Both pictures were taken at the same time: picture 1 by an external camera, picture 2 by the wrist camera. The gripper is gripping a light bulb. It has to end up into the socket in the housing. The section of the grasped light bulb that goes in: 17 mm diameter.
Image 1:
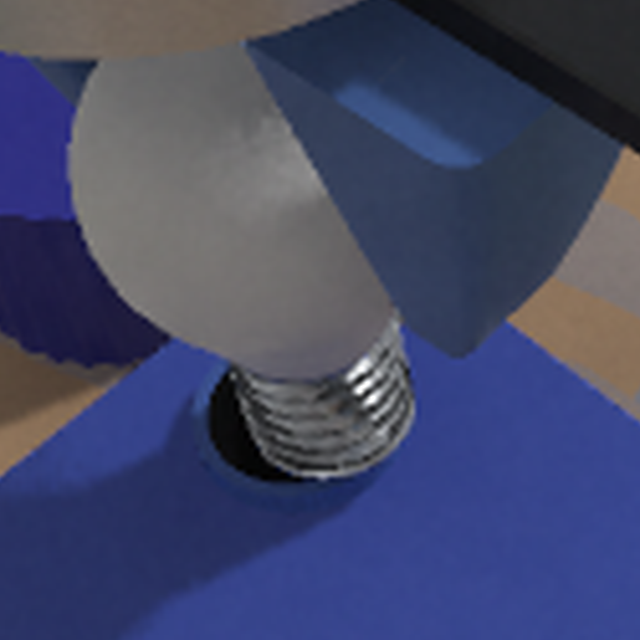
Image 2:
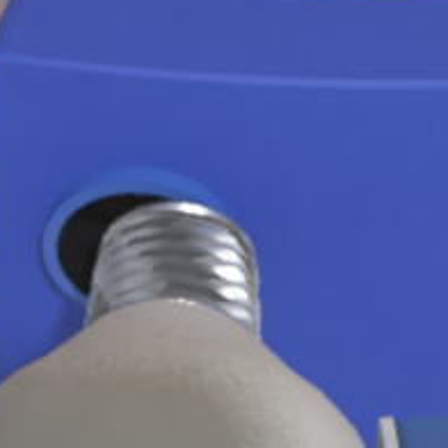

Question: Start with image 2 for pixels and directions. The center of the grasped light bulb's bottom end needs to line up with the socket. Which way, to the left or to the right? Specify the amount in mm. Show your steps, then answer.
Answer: Leading end at (177, 256), socket at (140, 256)
Gap along the axis ≈ 1.1 mm
Pushed straight in, it lands at (178, 250)
Its miss has a component of 36.9 px to the right
Scale that way ≈ 9.36 px/mm
Offset = 36.9 / 9.36 = 3.9 mm
Answer: 3.9 mm left

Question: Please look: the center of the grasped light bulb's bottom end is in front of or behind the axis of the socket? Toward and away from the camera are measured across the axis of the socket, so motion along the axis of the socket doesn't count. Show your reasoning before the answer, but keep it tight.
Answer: Image 2: leading end at (177, 256), socket at (140, 256)
Image 1: leading end at (333, 415), socket at (298, 408)
Let g be the gap along the axis, d the offset away from image 2's camera, and s the offset to the right in image 2
s ≈ 3.9 mm
In image 2 it looks -0.5 mm out along the axis: 0.64 g + 0.77 d - 0.02 s = -0.5
In image 1 it looks -1.6 mm out along the axis: 0.62 g - 0.35 d - 0.7 s = -1.6
Solving: g = 1.0 mm, d = -1.4 mm
Answer: in front

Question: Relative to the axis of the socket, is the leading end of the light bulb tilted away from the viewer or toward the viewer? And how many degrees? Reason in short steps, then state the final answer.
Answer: If it were straight, the light bulb would be seen about 39° from end-on
It's seen about 39° from end-on
Its rear end leans 39 - 39 = 0°
Answer: 0 degrees

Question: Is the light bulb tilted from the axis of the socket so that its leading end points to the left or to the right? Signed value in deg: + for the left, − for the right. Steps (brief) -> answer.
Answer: Leading end at (177, 256)
20 mm back along its center line: (169, 383)
If it were straight, that would be at (167, 383)
The difference has a component of 1.3 px to the right
At about 11.17 px/mm, that's 1.3 / 11.17 = 0.1 mm
Its rear end leans asin(0.1 / 20) = 0° that way
Answer: 0
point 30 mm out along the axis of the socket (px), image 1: (240, 215)
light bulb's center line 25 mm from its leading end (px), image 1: (288, 256)
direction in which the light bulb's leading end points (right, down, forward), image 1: [0.04, 0.53, 0.85]
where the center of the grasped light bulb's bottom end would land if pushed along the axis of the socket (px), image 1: (335, 421)
